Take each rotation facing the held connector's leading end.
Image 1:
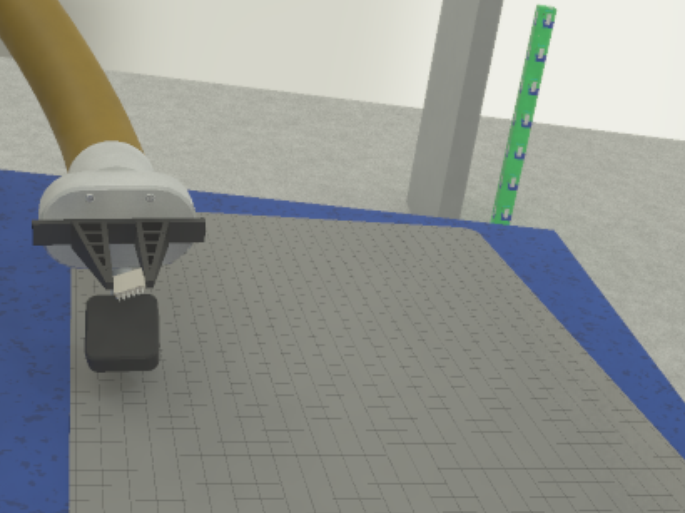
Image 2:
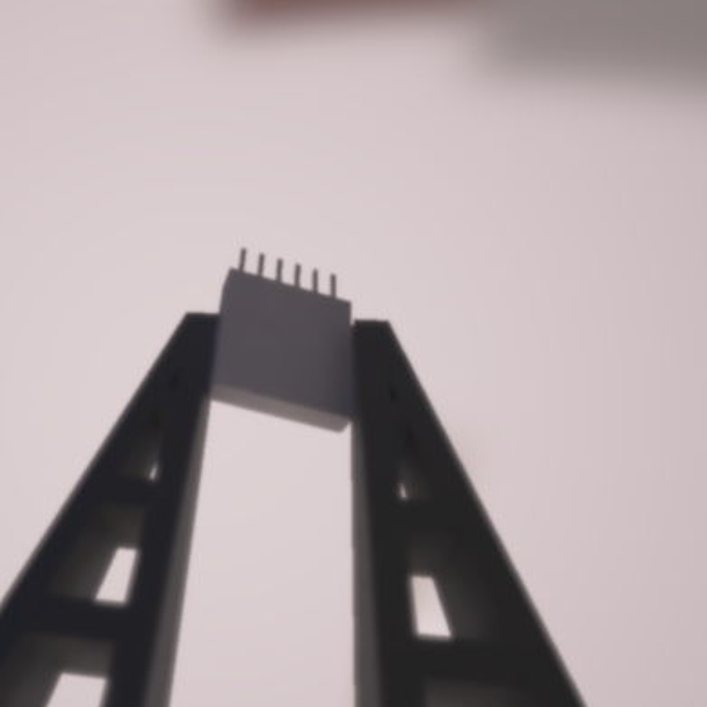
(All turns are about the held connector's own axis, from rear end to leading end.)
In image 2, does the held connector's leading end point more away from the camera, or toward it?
Away
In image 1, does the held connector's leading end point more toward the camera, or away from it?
Toward
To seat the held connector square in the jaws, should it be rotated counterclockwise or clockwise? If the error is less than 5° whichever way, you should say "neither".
Clockwise
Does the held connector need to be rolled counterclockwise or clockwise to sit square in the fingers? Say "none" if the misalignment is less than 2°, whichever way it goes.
Clockwise
